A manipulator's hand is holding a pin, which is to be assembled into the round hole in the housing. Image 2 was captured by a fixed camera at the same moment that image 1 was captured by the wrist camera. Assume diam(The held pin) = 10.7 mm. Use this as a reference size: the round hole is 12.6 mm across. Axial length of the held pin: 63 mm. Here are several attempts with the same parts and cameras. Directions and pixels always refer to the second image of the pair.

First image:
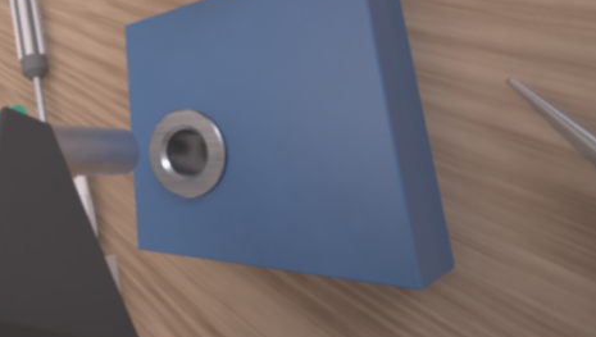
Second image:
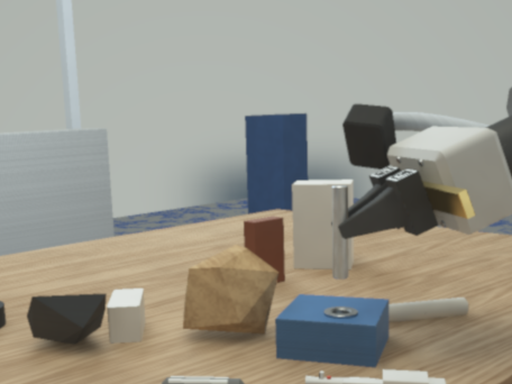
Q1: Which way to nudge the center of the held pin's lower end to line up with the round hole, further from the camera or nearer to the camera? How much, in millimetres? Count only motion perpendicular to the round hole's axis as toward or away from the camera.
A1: 0.0 mm
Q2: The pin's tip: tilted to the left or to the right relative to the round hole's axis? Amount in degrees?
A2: 0°
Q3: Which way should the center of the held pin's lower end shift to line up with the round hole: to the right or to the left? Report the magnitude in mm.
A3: 0.0 mm
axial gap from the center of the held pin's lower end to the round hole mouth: 23.8 mm

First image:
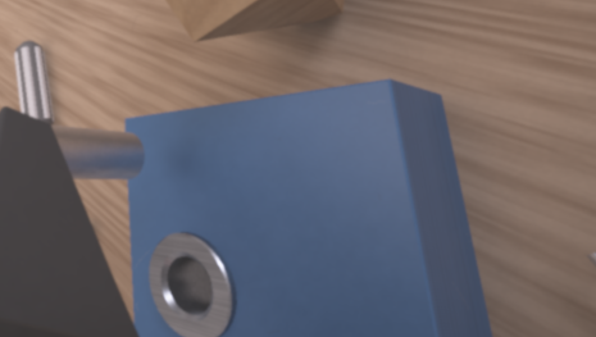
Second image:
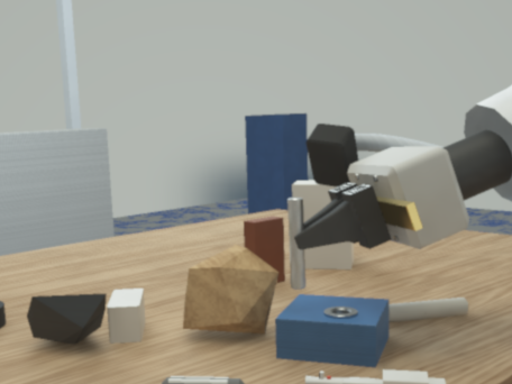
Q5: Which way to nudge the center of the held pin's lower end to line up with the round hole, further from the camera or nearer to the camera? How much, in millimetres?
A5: nearer, 5.5 mm
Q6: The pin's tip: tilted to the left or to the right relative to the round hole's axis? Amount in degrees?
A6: right, 1°
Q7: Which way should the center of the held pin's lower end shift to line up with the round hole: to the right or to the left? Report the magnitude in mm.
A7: right, 29.0 mm
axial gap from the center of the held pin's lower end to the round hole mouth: 15.4 mm

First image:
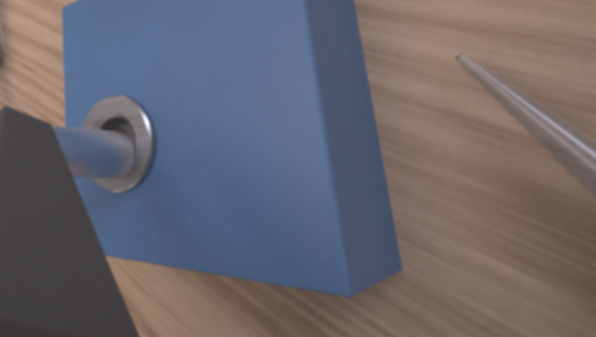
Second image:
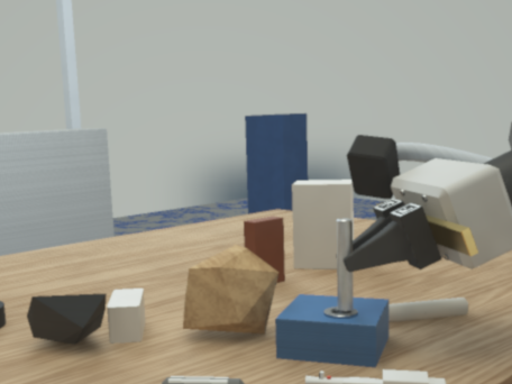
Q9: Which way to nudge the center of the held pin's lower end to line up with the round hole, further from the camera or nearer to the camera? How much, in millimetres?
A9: nearer, 1.3 mm
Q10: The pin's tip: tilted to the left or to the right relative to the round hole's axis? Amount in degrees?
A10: 0°
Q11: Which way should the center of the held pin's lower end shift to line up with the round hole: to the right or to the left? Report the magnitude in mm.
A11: left, 3.3 mm
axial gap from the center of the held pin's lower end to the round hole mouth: 0.4 mm

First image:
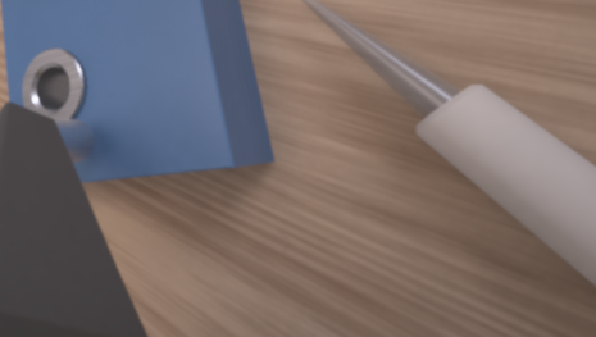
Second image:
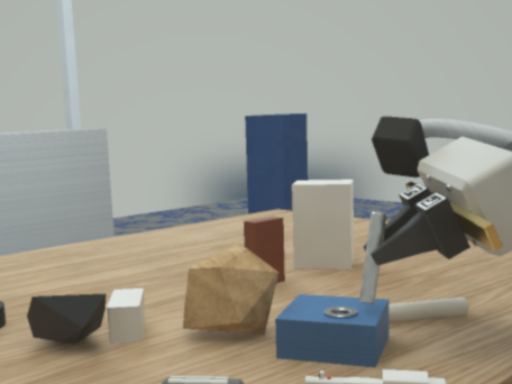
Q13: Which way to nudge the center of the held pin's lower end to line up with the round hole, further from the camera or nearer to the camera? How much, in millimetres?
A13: nearer, 7.2 mm
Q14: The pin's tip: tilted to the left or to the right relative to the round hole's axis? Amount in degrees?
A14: left, 8°
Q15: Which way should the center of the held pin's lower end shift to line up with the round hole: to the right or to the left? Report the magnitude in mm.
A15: left, 17.8 mm
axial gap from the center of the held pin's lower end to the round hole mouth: 3.8 mm
